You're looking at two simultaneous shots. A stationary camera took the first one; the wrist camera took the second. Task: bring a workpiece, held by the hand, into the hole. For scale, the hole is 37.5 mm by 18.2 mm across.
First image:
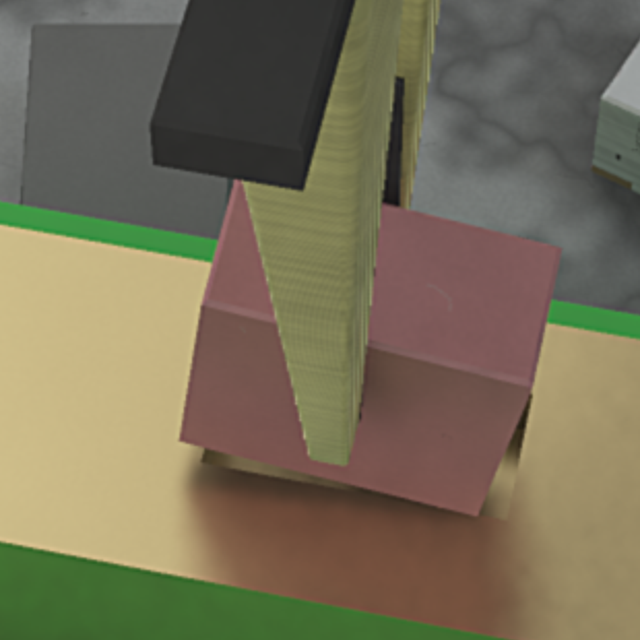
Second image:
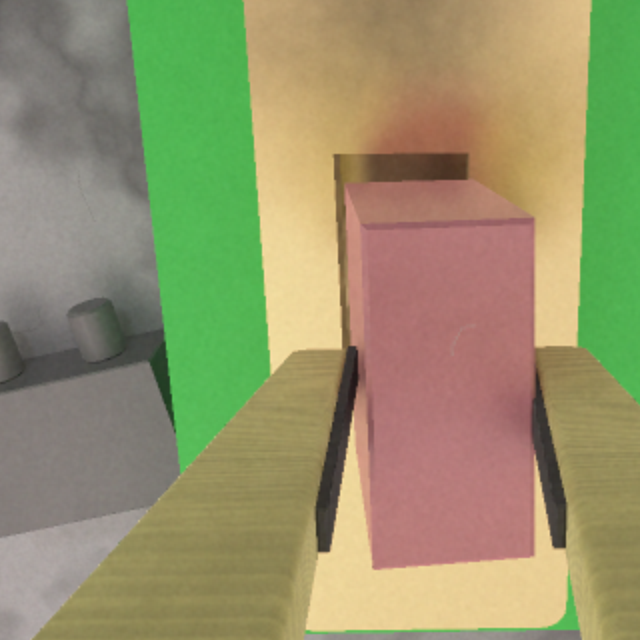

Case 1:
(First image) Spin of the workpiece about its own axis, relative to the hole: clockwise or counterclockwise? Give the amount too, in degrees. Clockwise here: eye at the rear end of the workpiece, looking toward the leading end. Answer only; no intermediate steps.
0 degrees
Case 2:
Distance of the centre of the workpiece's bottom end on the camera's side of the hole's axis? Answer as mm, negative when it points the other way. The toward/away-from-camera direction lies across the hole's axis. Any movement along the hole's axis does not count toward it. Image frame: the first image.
1
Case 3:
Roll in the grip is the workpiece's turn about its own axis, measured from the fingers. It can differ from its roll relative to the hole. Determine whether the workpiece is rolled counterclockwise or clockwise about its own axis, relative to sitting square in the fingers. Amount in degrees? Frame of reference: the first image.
0 degrees
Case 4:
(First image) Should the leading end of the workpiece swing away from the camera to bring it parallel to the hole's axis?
no
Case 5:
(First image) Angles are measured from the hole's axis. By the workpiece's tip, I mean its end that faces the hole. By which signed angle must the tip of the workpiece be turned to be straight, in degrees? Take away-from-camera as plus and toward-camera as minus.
-9°
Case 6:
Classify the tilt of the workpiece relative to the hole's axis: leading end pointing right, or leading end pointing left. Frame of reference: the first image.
left
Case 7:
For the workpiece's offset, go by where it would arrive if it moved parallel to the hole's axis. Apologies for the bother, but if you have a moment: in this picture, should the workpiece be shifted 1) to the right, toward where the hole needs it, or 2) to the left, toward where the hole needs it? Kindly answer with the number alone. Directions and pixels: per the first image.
1
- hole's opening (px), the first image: (368, 427)
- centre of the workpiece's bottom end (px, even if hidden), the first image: (343, 415)
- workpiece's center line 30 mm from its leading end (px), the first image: (373, 311)
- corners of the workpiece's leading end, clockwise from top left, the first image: (216, 321), (498, 392), (472, 512), (184, 440)
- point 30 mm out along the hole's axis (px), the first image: (371, 289)
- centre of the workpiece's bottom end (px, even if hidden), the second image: (412, 313)
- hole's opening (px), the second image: (404, 285)
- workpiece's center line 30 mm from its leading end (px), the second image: (440, 373)
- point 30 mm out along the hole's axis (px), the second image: (397, 372)
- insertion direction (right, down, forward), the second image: [-0.02, -0.36, 0.93]
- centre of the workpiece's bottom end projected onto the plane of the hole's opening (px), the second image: (413, 304)
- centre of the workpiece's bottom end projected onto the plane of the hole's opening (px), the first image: (342, 431)
